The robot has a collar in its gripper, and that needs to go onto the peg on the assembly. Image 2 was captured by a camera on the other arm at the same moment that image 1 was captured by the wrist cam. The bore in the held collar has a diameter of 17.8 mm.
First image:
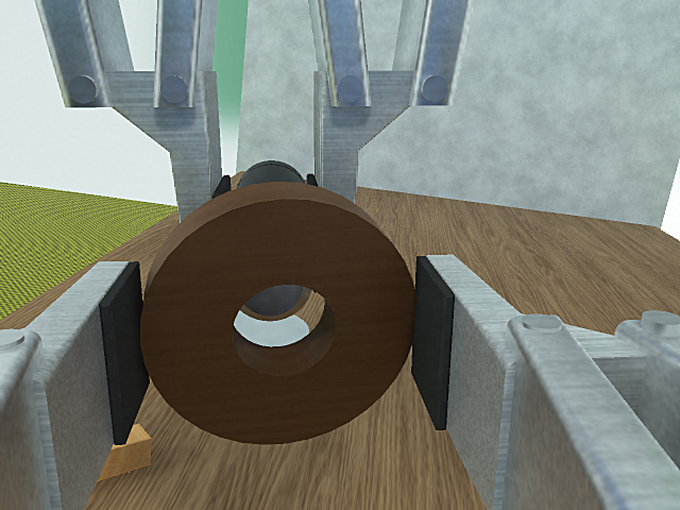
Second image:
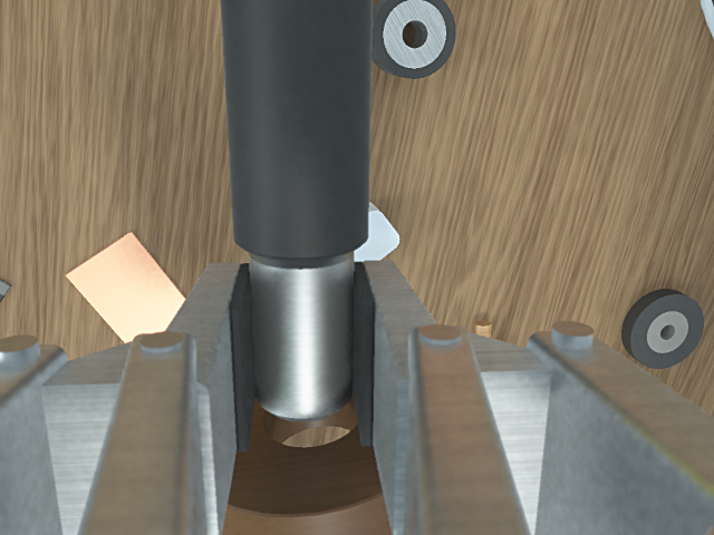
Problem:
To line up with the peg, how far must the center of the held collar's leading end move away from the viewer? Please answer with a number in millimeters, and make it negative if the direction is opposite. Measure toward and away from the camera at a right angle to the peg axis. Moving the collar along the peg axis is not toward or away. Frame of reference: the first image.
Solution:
-2.3

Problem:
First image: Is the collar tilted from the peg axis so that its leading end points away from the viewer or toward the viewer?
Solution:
toward
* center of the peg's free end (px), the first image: (269,285)
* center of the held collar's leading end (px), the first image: (277,304)
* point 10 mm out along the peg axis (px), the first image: (269,306)
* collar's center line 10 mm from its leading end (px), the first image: (284,331)
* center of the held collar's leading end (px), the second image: (312,413)
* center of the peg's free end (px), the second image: (304,401)
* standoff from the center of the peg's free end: 3.9 mm
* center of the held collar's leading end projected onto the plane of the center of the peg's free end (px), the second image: (312,394)
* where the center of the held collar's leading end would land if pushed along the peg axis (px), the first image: (277,297)

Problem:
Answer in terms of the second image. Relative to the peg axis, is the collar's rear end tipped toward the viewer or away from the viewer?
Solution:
away

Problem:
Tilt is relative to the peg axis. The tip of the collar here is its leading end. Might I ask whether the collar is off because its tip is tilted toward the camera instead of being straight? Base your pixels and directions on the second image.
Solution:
Yes
